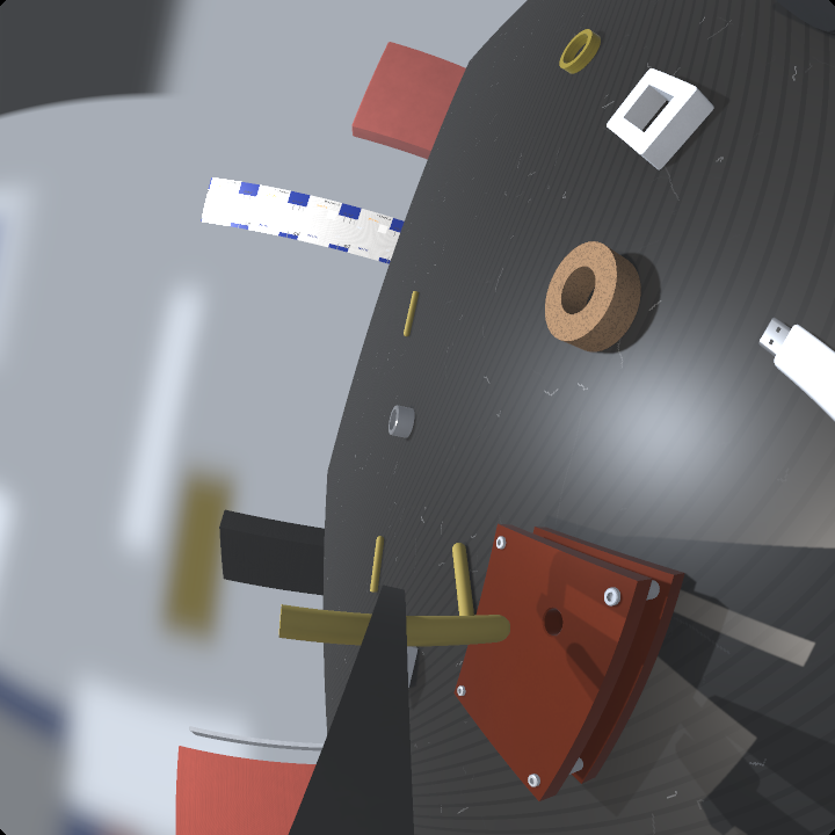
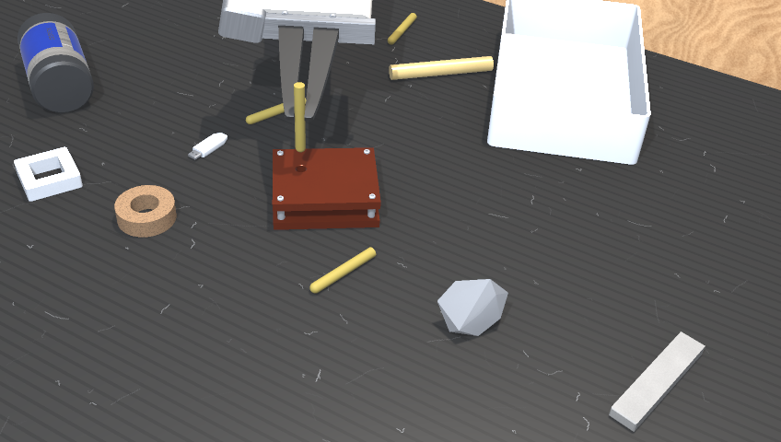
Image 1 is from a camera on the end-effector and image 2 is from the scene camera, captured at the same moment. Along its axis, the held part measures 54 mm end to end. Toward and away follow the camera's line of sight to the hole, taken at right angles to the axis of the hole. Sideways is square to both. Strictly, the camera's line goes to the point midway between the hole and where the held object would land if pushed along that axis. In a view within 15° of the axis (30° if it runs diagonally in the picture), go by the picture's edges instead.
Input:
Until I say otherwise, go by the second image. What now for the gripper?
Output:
It's lined up and straight, so slide it straight in.
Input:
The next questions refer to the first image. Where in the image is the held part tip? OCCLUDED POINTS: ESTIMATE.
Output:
(507, 627)
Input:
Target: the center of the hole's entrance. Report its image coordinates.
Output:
(552, 622)
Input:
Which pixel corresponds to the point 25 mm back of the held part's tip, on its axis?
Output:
(414, 631)
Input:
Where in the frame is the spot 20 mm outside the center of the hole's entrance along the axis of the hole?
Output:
(491, 628)
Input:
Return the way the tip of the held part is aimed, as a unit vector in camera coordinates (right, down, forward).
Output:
[0.93, 0.21, 0.30]
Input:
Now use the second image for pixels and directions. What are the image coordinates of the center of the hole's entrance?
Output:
(300, 168)
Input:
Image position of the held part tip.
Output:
(300, 151)
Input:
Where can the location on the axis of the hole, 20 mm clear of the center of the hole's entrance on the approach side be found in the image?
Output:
(300, 145)
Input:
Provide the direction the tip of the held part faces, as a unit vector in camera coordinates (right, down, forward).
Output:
[-0.05, 0.75, 0.66]
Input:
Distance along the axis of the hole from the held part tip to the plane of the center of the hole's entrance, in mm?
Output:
15.2 mm
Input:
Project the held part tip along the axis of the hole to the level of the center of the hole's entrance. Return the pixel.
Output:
(300, 168)
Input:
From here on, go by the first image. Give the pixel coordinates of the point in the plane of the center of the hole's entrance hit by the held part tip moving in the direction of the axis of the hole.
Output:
(552, 622)
